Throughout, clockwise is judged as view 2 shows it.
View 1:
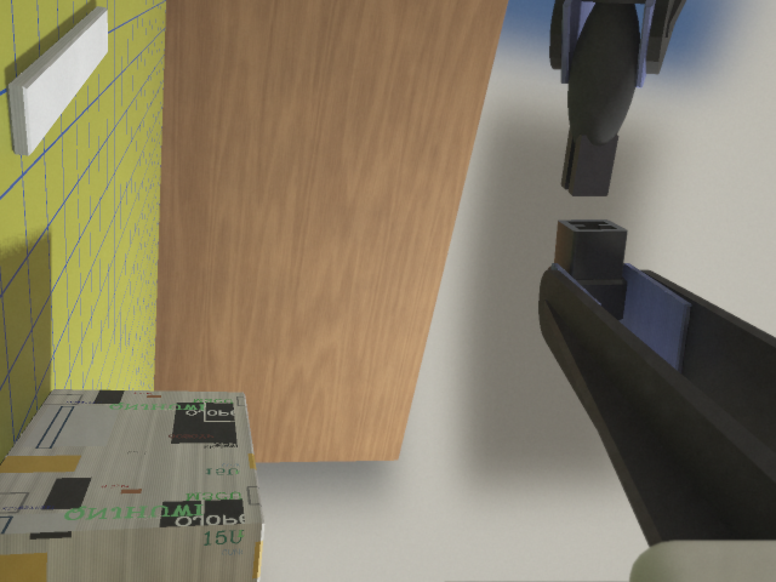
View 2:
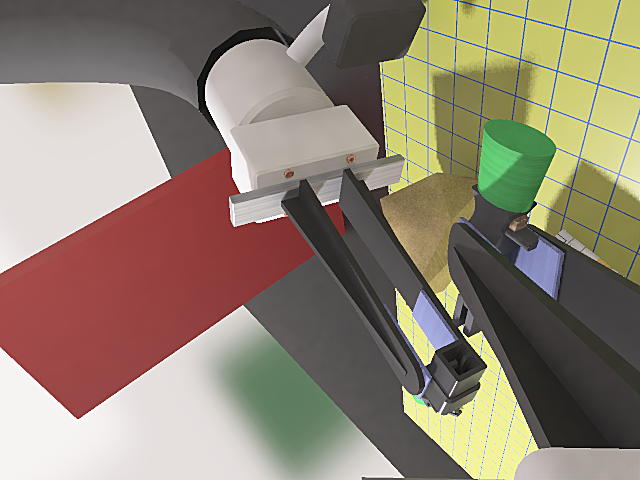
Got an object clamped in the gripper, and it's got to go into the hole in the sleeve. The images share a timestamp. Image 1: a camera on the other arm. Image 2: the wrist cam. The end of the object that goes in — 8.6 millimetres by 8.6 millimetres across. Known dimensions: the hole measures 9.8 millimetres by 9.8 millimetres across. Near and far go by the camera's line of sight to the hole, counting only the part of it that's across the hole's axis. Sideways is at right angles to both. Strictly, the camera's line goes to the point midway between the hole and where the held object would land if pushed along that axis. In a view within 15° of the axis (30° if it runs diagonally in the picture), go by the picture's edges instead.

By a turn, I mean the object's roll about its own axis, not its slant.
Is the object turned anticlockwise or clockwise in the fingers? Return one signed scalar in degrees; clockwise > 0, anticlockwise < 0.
-30

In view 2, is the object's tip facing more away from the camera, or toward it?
away

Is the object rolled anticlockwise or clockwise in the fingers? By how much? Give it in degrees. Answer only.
anticlockwise, 30 degrees
